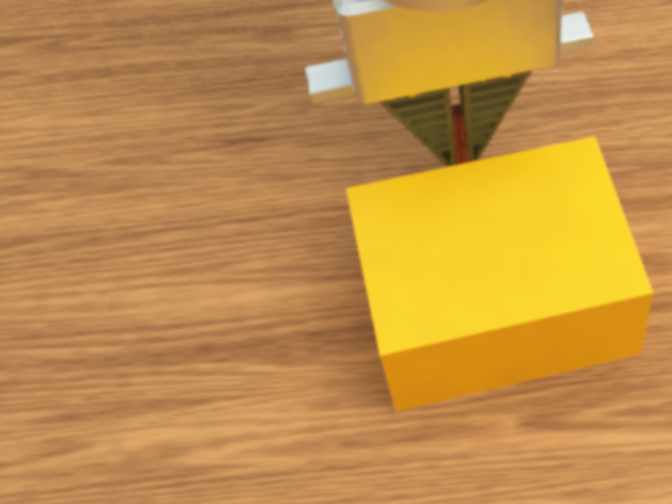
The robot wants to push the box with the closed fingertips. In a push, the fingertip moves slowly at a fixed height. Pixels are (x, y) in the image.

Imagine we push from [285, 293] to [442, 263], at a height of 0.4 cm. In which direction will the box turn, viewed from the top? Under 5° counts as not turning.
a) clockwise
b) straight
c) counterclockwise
a
